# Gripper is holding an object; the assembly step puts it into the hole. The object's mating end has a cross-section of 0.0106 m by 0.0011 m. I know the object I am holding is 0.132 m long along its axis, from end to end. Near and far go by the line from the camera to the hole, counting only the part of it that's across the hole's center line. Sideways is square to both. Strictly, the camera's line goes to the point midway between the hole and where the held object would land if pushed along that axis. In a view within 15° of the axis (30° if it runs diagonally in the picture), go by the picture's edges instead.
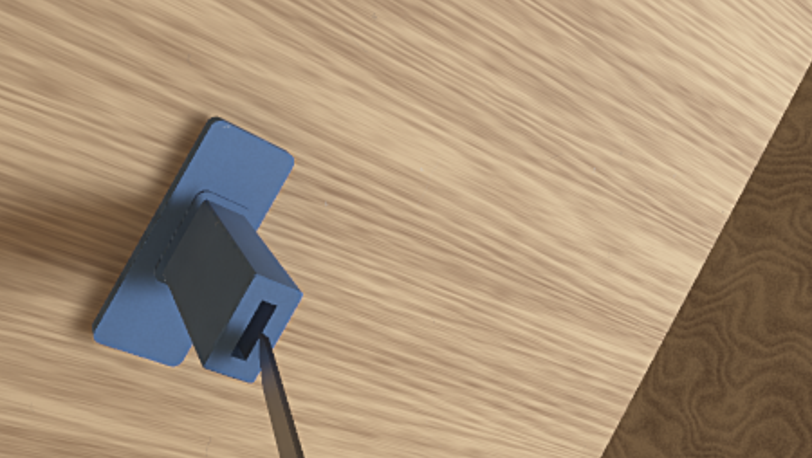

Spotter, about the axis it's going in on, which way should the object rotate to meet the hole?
Clockwise
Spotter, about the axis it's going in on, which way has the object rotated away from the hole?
Counterclockwise
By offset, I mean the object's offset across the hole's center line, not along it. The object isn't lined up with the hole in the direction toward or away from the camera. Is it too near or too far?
Too far
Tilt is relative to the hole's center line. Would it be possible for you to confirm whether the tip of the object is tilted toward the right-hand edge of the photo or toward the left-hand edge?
It is tilted toward the right-hand edge.
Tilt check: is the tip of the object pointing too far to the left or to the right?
right
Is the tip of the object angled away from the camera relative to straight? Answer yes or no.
yes
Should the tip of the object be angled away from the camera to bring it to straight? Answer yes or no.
no
